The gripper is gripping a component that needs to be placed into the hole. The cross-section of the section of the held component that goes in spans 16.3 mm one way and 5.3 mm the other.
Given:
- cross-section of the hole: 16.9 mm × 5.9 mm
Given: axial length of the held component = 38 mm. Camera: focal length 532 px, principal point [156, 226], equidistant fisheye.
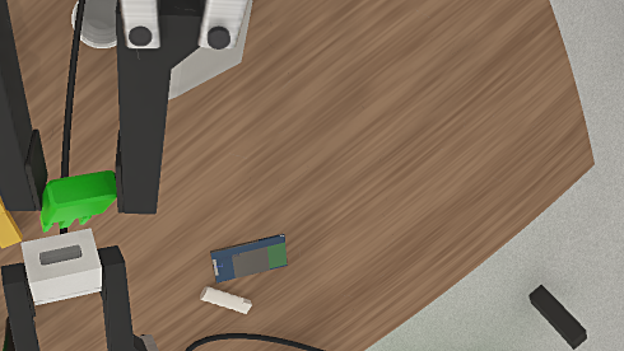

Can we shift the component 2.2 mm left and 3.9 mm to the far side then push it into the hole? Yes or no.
No. Tilt the component's tail end 11° left and 18° to the far side, pivoting on its tip. Roll it 3° clockwise, as seen from its tail end. Then make that move, and slide it straight in.

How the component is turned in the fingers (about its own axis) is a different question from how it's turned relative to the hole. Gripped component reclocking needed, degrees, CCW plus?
-17°

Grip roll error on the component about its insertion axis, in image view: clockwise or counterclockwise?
counterclockwise
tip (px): [62, 220]
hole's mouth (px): [60, 255]
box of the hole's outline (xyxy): [38, 244, 82, 265]
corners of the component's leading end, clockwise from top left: [39, 217], [80, 209], [84, 224], [43, 232]
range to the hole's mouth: 21.3 cm
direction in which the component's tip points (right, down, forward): [-0.33, 0.23, 0.92]
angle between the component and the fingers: 27°
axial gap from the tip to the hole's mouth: 33.2 mm
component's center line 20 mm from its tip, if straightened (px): [58, 188]
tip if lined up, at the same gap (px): [54, 211]
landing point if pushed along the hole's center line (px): [67, 263]
